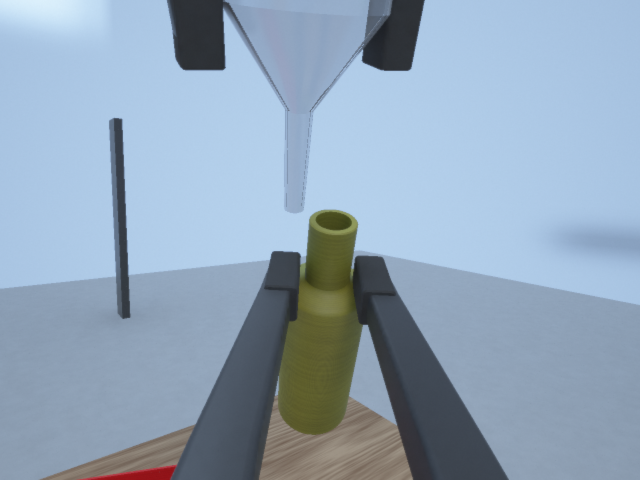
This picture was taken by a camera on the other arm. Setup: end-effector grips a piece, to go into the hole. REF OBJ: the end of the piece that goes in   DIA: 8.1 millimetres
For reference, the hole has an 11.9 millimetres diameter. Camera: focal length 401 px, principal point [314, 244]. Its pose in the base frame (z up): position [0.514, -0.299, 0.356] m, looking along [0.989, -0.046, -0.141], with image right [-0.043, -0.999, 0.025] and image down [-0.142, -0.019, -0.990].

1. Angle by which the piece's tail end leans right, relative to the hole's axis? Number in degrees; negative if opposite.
0.0
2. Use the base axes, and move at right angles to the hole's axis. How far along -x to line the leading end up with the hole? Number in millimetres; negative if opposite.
+1.7
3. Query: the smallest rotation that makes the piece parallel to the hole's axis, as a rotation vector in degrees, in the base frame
[0, 0, 0]
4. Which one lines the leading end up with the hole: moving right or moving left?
Right
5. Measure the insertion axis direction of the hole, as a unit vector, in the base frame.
[0.43, 0.03, -0.90]
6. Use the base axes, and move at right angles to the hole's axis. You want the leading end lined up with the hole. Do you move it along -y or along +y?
-y
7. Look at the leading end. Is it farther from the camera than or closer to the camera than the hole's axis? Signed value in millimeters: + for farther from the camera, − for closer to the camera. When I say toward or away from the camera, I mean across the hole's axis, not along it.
+1.2
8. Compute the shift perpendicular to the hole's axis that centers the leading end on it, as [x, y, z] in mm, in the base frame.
[-1.7, -13.1, -1.3]
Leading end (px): [294, 208]
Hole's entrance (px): [333, 220]
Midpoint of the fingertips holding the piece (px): [300, 65]
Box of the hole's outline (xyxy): [315, 211, 352, 230]
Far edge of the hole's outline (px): [333, 211]
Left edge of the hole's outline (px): [315, 219]
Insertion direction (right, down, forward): [-0.08, 0.83, 0.55]
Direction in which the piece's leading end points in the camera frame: [-0.08, 0.83, 0.55]
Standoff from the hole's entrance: 2.6 mm
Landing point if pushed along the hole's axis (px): [293, 215]
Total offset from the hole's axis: 13.3 mm
